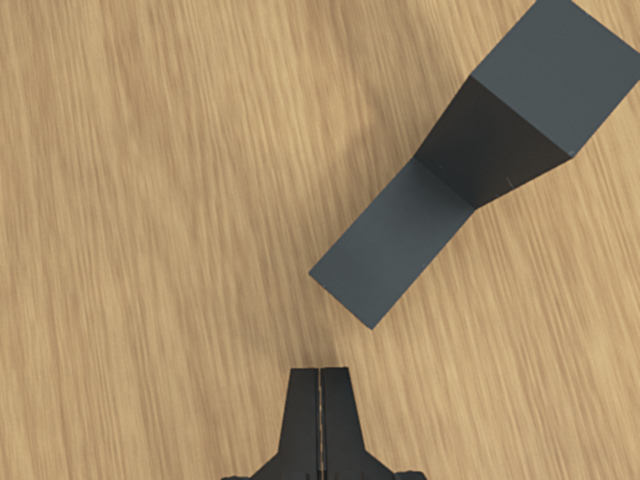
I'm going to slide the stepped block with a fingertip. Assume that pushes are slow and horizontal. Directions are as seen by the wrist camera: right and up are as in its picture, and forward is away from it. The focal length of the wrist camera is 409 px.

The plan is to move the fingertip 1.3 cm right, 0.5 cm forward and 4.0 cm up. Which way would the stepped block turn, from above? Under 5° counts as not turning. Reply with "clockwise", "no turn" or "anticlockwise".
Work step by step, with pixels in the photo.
The push goes from (319, 378) to (358, 258).
In the photo, it goes mostly up.
The center of mass is at (458, 169). Projected to the push's height, it's at (439, 186).
The push's line passes left of the center of mass.
Pushing up, left of the center of mass, turns it clockwise.
Answer: clockwise
